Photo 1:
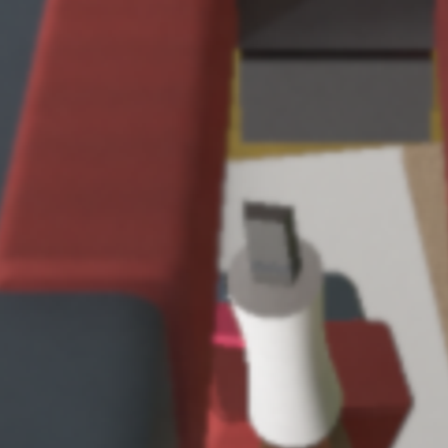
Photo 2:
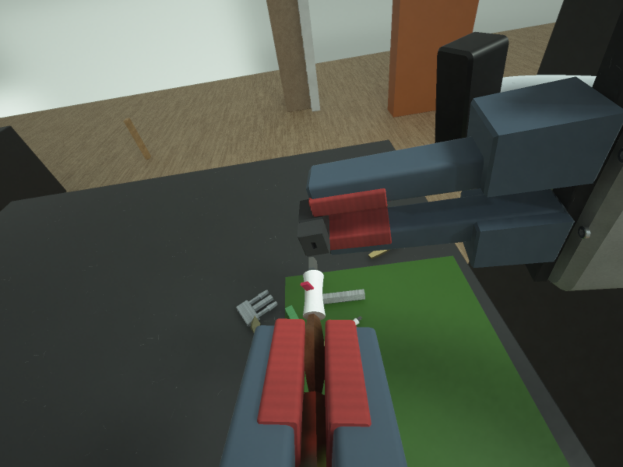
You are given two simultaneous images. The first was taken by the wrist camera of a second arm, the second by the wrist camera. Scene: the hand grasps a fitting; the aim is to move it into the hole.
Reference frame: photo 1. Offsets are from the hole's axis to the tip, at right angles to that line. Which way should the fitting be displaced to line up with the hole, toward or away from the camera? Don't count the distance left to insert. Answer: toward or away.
away
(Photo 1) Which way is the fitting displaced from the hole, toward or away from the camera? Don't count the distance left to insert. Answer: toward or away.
toward
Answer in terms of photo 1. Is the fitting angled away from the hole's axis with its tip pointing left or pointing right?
left
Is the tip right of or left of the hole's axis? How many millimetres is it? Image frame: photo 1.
left, 5 mm
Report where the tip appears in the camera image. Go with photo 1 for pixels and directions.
(265, 212)
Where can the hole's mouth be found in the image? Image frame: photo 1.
(335, 84)
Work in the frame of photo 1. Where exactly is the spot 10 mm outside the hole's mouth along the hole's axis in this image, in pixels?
(335, 180)
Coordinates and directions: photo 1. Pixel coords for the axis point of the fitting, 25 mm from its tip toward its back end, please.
(299, 423)
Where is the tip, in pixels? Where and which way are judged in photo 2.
(313, 259)
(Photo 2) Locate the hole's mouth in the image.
(314, 245)
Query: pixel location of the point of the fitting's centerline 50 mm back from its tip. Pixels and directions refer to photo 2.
(315, 418)
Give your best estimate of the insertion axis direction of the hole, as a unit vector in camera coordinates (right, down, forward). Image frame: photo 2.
[0.02, -0.72, 0.70]
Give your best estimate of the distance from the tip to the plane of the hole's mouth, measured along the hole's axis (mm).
12 mm
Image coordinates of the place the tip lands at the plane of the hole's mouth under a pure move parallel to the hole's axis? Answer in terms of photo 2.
(313, 236)
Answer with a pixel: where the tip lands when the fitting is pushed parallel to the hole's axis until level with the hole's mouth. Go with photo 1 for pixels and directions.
(261, 98)
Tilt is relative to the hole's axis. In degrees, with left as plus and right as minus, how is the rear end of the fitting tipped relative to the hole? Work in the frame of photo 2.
-1.8°
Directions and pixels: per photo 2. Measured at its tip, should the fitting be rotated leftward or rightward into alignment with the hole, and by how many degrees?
Rightward, 1.8°
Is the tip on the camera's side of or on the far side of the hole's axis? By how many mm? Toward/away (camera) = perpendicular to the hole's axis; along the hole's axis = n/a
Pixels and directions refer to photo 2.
camera's side, 5 mm
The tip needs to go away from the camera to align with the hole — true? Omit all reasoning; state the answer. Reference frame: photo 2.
yes
